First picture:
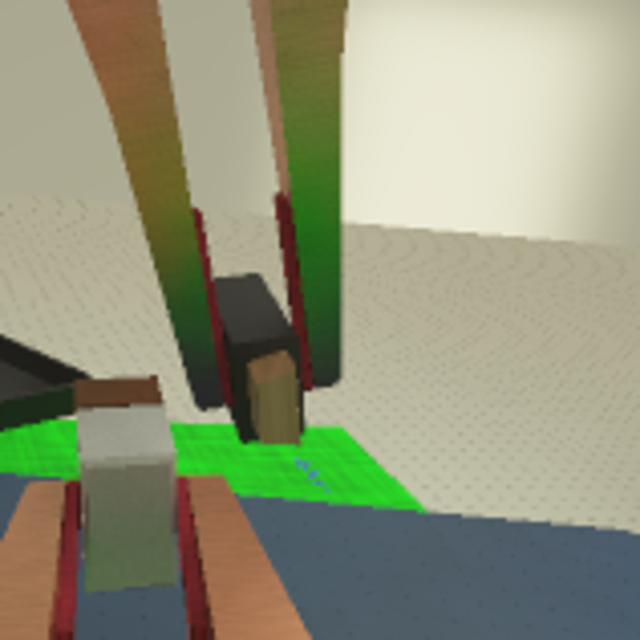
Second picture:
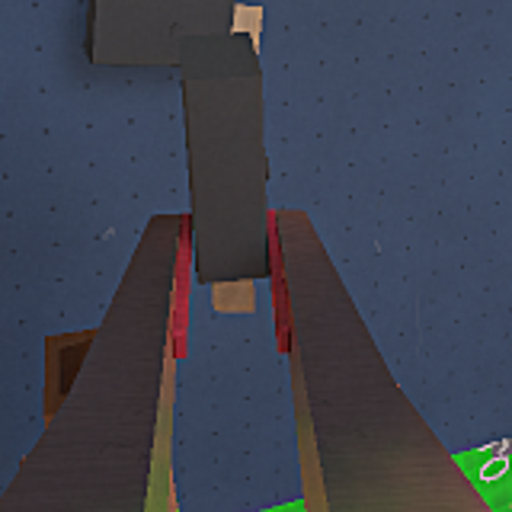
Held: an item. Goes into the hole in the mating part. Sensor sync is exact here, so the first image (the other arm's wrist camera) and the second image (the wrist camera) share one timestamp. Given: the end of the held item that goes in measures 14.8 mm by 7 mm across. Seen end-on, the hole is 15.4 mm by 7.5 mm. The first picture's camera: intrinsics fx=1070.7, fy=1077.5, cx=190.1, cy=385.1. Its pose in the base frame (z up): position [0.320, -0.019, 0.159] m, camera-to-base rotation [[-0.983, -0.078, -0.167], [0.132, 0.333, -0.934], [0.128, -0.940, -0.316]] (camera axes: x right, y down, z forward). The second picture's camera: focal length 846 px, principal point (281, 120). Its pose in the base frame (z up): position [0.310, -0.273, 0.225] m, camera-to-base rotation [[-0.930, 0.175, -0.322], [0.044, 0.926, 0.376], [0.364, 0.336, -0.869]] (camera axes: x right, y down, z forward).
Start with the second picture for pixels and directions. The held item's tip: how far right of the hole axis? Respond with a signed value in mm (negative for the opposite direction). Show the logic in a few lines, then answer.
Tip at (231, 290), hole at (81, 367)
Gap along the axis ≈ 10.3 mm
Pushed straight in, it lands at (233, 334)
Its miss has a component of 155.5 px right
Scale that way ≈ 5.54 px/mm
Offset = 155.5 / 5.54 = 28.1 mm
Final answer: 28.1
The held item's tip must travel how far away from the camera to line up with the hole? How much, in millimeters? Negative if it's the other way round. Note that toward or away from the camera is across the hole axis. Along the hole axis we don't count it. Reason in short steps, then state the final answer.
The second picture: tip at (231, 290), hole at (81, 367)
The first picture: tip at (279, 411), hole at (117, 438)
Let g be the gap along the axis, d the offset away from the second picture's camera, and s the offset to the right in the second picture
s ≈ 28.1 mm
In the second picture it looks 7.5 mm out along the axis: 0.76 g + 0.64 d - 0.07 s = 7.5
In the first picture it looks 0.5 mm out along the axis: 0.44 g - 0.9 d - 0.06 s = 0.5
Solving: g = 10.3 mm, d = 2.6 mm
Final answer: -2.6
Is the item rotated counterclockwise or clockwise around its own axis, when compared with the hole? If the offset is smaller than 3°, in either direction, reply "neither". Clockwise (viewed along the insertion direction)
Clockwise
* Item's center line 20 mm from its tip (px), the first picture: (258, 367)
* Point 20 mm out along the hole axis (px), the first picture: (110, 388)
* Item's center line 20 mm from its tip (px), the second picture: (225, 195)
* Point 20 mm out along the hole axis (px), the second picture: (66, 275)
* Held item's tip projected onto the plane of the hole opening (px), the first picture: (291, 438)
